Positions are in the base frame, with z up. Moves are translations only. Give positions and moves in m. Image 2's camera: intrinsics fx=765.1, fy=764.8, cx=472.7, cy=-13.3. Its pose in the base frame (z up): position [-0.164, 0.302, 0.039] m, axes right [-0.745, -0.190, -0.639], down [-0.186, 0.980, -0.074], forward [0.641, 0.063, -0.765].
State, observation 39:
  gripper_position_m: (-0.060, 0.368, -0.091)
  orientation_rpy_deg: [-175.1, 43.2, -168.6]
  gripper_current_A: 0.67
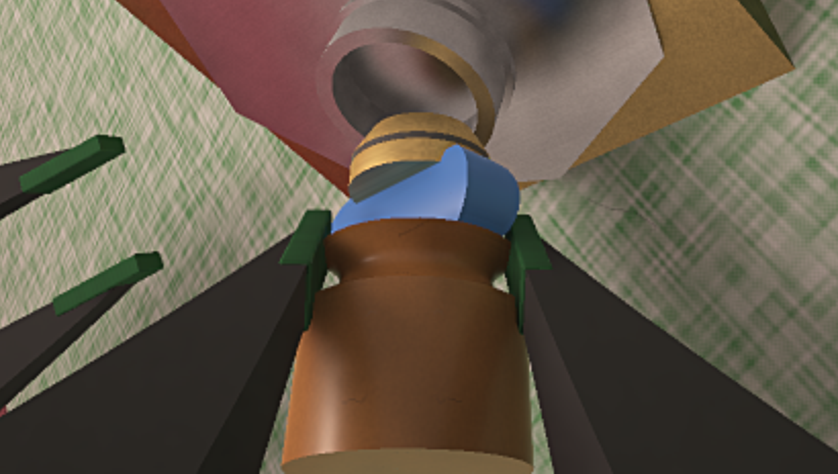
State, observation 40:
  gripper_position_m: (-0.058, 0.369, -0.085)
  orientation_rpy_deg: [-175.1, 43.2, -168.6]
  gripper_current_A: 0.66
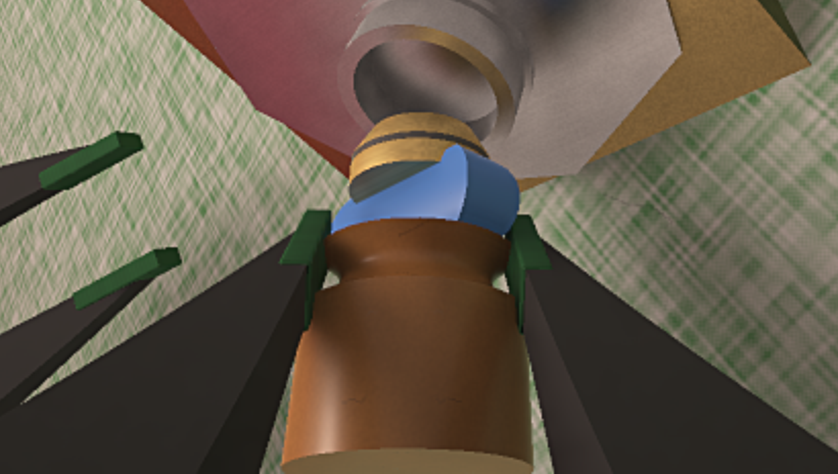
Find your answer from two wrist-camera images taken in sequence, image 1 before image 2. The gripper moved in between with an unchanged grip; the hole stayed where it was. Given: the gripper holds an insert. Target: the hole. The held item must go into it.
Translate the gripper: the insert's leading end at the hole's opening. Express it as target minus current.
(0.004, -0.009, -0.002)

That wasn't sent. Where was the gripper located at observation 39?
(-0.060, 0.368, -0.091)
